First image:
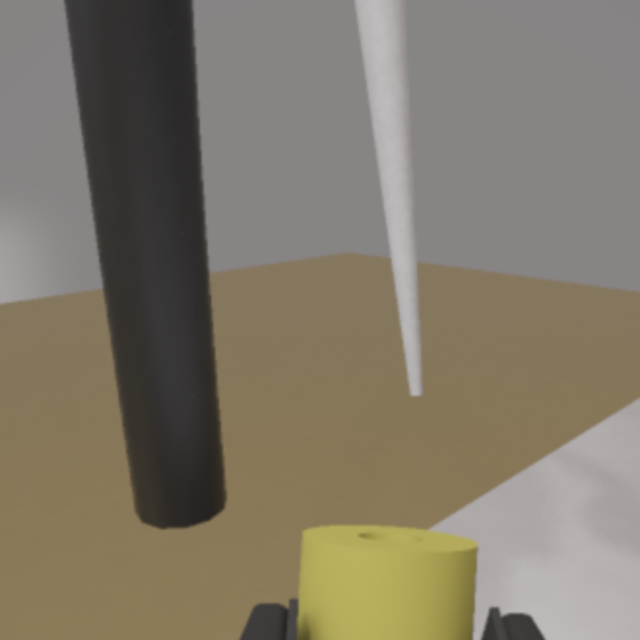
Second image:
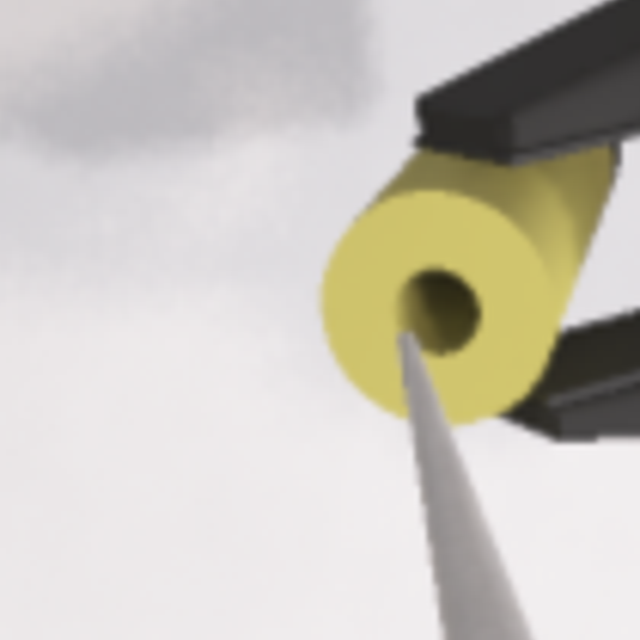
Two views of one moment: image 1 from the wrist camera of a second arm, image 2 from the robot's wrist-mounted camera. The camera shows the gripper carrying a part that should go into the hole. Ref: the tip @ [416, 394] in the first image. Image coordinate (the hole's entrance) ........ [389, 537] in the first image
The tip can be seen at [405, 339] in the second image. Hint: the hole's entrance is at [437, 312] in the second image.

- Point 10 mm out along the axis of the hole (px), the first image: [395, 438]
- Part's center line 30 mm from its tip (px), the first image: [387, 77]
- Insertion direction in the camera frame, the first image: [-0.06, 1.00, -0.05]
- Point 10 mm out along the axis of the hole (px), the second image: [415, 349]
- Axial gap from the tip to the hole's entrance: 14.6 mm
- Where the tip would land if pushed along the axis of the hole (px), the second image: [439, 286]
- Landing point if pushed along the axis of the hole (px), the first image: [408, 538]
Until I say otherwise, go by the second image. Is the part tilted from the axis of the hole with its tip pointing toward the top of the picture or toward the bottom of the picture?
Up
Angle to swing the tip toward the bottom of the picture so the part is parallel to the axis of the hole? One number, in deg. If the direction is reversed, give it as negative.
8.8
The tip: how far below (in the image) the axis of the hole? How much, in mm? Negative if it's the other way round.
-1.9
